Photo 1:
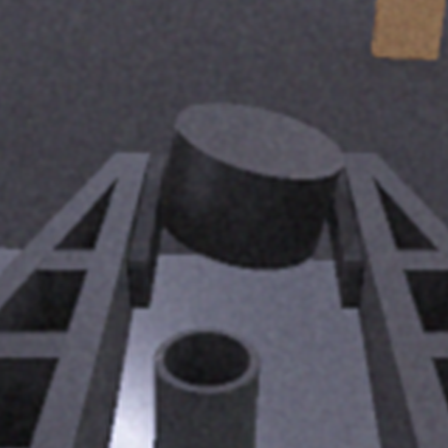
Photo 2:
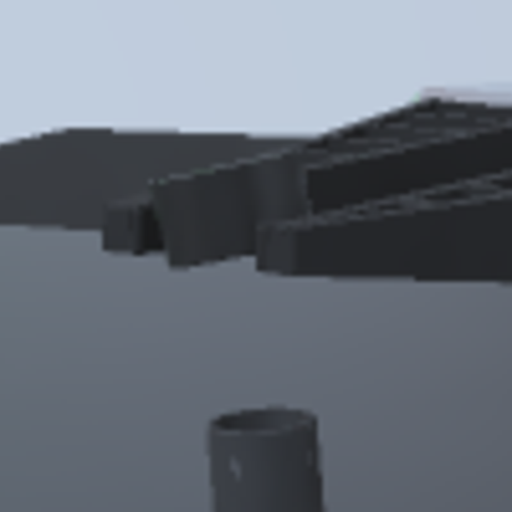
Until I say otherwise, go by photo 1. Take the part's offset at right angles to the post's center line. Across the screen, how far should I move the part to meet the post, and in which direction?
3.8 mm to the left
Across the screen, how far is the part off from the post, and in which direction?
3.8 mm to the right
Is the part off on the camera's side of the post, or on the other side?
the camera's side
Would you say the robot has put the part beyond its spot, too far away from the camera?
No
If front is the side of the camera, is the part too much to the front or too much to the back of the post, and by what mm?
Too much to the front, 3.3 mm.
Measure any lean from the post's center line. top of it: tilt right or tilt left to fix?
left
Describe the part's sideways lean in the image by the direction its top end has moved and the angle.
Right, 11°
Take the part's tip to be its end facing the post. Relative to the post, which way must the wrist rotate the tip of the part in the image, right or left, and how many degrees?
Right, 11 degrees
